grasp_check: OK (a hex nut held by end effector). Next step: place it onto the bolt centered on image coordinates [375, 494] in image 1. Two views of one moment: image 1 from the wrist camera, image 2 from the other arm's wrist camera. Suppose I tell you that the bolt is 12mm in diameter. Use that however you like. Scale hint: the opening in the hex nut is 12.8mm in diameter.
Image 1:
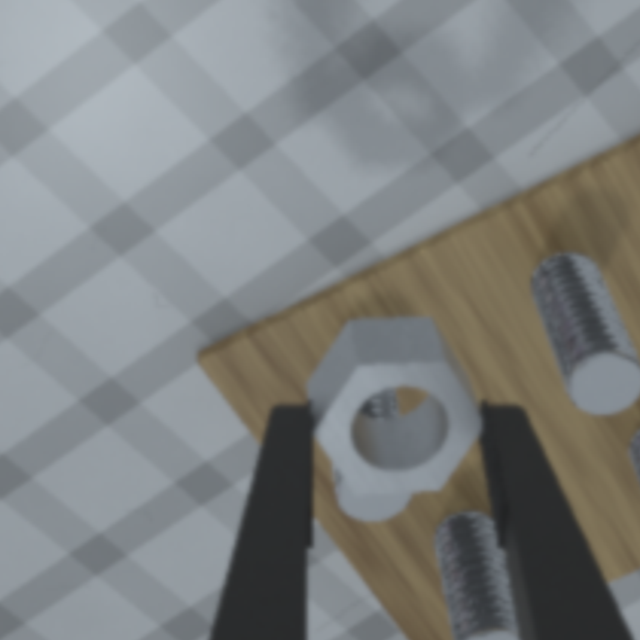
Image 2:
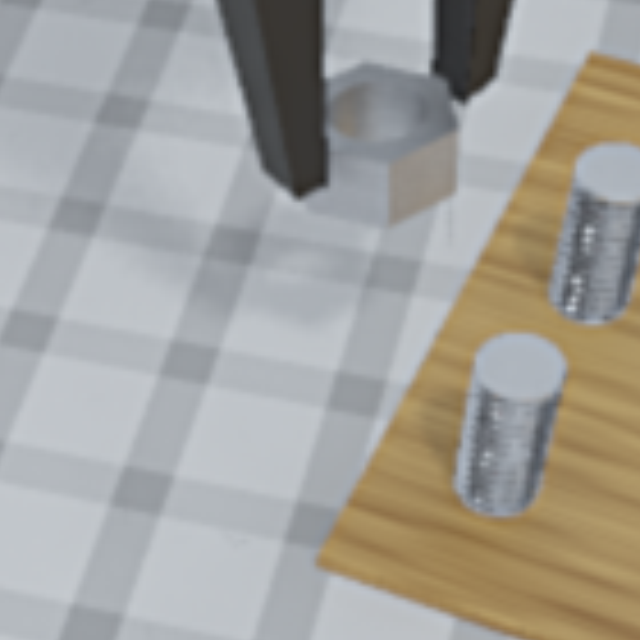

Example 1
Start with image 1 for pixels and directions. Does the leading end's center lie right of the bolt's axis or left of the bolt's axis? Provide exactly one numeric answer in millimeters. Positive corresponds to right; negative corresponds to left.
4.4
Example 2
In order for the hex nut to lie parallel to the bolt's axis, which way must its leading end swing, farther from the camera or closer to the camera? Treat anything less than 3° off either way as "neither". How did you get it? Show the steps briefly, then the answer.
Leading end at [387, 378]
10 mm back along its center line: [399, 428]
If it were straight, that would be at [397, 435]
The difference has a component of 6.3 px closer to the camera
At about 6.0 px/mm, that's 6.3 / 6.0 = 1.0 mm
Its rear end leans asin(1.0 / 10) = 6° that way, so its leading end points farther from the camera
=> closer
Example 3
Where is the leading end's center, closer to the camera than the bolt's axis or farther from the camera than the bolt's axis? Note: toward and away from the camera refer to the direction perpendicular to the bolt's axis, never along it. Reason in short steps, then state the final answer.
Image 1: leading end at [387, 378], bolt at [375, 494]
Image 2: leading end at [374, 178], bolt at [520, 364]
Let g be the gap along the axis, d the offset away from image 1's camera, and s the offset to the right in image 1
s ≈ 4.4 mm
In image 1 it looks -13.7 mm out along the axis: 0.74 g + 0.68 d - 0.01 s = -13.7
In image 2 it looks 20.4 mm out along the axis: 0.69 g - 0.38 d + 0.61 s = 20.4
Solving: g = 9.1 mm, d = -30.0 mm
=> closer
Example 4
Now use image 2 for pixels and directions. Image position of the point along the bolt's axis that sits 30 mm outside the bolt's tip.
[557, 182]
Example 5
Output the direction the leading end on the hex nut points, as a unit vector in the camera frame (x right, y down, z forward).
[0.09, 0.62, 0.78]
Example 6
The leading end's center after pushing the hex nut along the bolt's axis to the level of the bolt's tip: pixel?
[369, 230]
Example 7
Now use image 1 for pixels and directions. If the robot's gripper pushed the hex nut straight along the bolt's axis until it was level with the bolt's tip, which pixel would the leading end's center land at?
[379, 333]
